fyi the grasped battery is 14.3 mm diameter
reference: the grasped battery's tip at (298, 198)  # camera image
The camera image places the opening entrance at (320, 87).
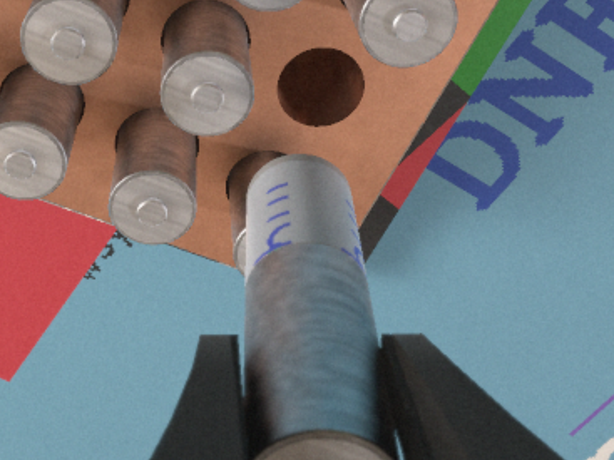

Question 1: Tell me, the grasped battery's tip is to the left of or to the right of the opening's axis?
left
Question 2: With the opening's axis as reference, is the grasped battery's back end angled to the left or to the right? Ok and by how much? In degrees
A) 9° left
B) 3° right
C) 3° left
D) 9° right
C
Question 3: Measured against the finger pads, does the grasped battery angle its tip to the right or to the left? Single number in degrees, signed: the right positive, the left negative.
3
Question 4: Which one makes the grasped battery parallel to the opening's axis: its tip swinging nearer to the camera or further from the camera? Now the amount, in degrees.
nearer, 2°
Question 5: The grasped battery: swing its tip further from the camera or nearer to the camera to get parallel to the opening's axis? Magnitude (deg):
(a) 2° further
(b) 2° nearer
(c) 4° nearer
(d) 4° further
b
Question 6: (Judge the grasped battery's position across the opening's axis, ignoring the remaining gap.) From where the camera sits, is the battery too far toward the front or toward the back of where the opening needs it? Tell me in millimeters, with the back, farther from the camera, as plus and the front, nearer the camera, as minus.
-3.6 mm
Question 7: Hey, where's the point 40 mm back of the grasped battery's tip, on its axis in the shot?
(316, 410)
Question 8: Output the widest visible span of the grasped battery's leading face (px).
104 px
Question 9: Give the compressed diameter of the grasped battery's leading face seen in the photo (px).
89 px
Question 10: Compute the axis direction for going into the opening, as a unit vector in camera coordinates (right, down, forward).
[0.00, -0.46, 0.89]
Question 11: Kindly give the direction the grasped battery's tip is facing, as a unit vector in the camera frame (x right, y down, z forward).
[0.06, -0.45, 0.89]
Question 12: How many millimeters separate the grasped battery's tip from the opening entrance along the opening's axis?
39.0 mm
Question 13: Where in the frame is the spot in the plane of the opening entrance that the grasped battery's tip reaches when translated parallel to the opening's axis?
(275, 80)
